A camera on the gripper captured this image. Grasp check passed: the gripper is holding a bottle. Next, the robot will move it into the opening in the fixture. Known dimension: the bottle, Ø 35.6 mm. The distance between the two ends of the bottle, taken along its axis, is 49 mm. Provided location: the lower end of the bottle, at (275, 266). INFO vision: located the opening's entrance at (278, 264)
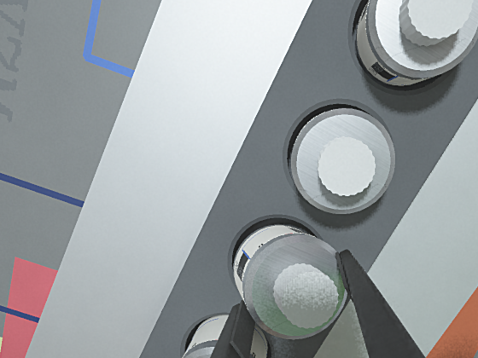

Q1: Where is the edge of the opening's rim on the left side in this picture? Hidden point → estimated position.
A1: (231, 255)
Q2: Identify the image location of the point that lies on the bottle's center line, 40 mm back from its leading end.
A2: (302, 292)
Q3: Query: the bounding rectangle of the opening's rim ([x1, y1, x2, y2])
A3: [231, 218, 325, 307]
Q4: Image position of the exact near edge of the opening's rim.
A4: (287, 219)
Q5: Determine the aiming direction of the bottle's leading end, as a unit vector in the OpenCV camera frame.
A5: [-0.25, -0.16, 0.95]
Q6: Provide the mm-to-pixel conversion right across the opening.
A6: 2.3
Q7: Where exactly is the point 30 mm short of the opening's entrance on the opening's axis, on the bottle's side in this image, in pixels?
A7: (272, 292)
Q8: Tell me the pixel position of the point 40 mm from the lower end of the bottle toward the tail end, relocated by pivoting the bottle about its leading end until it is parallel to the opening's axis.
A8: (267, 309)
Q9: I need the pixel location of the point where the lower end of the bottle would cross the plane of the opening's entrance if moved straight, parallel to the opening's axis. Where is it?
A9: (276, 262)
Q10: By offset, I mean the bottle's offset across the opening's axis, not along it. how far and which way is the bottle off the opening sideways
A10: 1 mm left
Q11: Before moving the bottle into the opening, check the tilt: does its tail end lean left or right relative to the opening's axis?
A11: right
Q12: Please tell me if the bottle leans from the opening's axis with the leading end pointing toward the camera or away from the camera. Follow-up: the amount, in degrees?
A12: away, 11°
